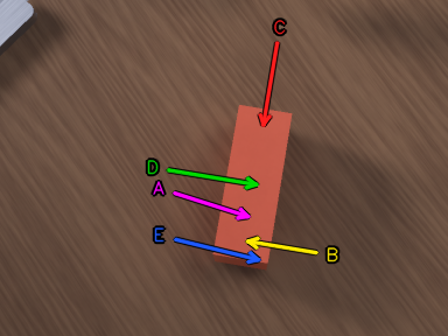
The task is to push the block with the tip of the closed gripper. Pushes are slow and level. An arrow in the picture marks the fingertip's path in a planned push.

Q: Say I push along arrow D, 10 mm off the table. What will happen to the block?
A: It slides, and turns clockwise by about 25° (seen from above).
